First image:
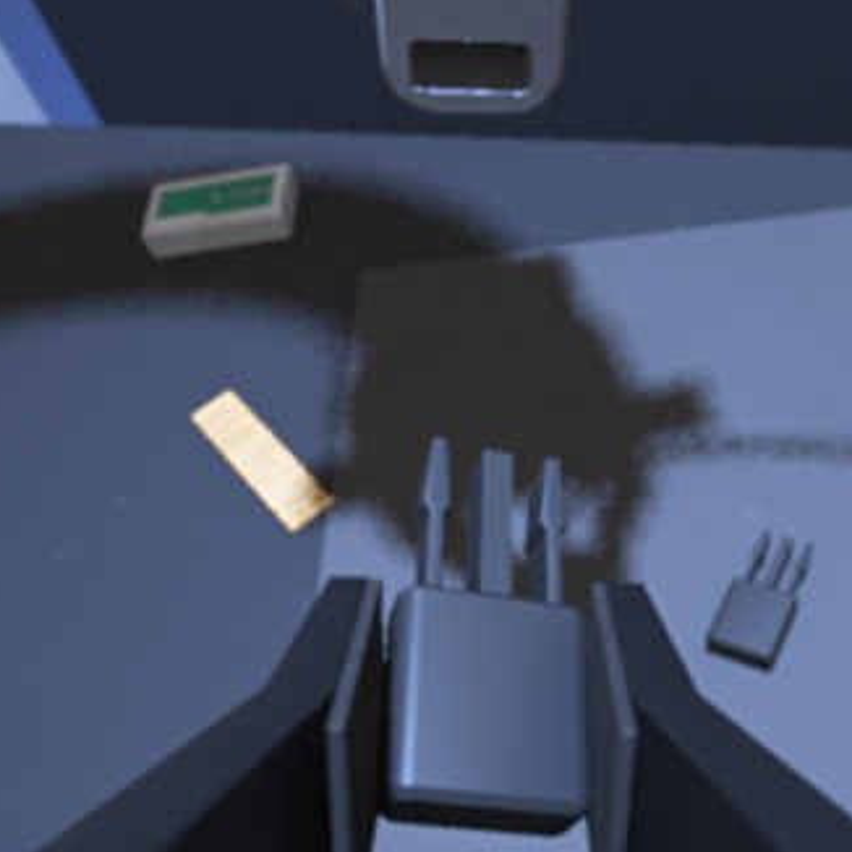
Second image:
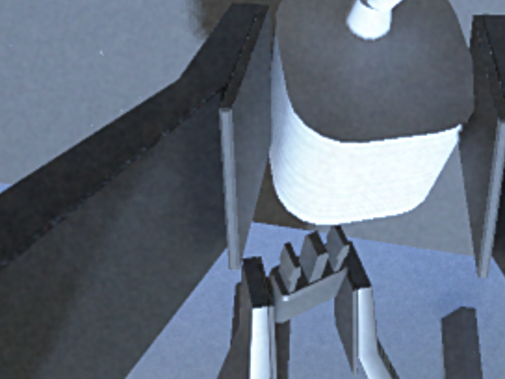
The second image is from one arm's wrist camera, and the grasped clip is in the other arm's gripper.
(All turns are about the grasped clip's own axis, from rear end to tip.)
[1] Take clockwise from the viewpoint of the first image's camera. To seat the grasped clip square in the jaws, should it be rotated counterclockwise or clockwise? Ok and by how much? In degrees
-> counterclockwise, 15°
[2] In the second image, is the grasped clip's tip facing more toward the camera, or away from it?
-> toward
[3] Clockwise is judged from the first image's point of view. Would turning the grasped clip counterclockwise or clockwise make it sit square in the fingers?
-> counterclockwise
